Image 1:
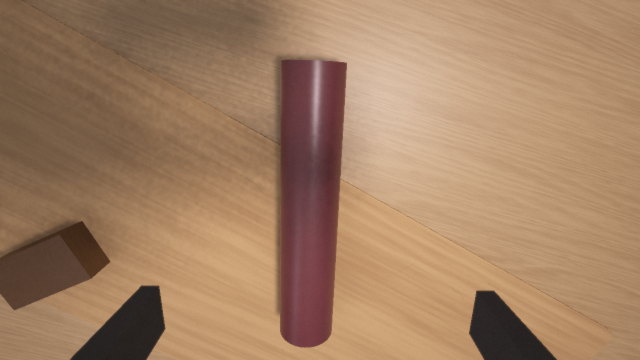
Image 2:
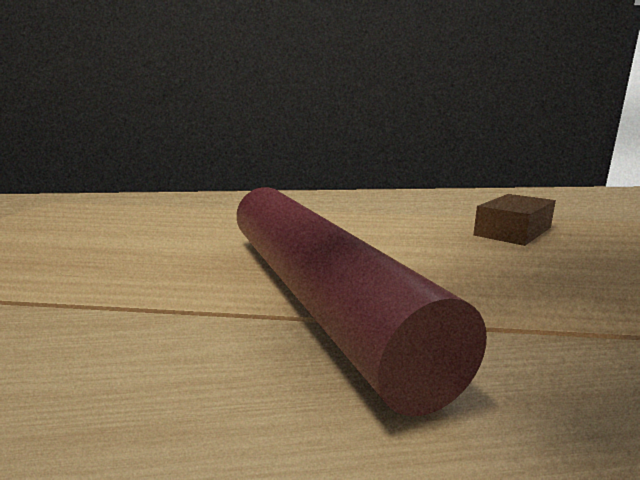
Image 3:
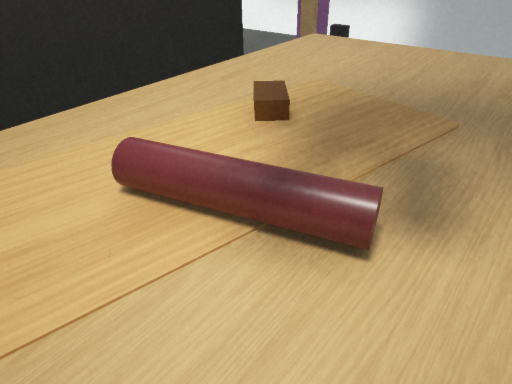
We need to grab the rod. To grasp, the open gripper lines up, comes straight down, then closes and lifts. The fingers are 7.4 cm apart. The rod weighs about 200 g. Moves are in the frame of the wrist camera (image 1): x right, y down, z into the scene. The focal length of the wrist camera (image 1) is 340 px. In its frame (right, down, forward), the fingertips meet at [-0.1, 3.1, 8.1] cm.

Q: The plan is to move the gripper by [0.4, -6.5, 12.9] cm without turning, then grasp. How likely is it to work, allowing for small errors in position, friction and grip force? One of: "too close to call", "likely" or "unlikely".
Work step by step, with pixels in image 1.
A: Open fingertips: [264, 124] and [384, 125]
Their height above the table: 2.0 cm
Way in: clear.
The fingers overlap it by 1.9 cm from their tips.
Width at the pads: 3.9 cm
Once gripped, the pads press on it head-on.
Weight: about 200 g
Center of mass: [309, 211], 5.8 cm horizontally from the middle of where it's gripped
The pads can hold that.
Answer: likely

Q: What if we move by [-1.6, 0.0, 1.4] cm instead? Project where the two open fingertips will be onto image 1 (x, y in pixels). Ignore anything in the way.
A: [126, 289] and [392, 293]

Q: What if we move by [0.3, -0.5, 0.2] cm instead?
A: [179, 286] and [483, 291]
